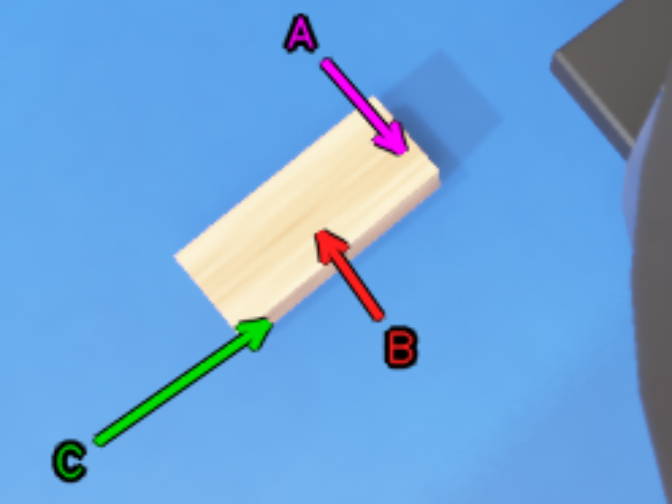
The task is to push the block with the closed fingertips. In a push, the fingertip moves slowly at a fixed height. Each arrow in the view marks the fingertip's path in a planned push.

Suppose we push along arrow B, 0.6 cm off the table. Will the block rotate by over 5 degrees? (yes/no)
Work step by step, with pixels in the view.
The push goes from (378, 316) to (322, 235).
In the view, it goes mostly up.
The center of mass is at (311, 220).
The push's line passes through the center of mass.
Pushing up, through the center of mass, slides it with almost no turn.
Answer: no
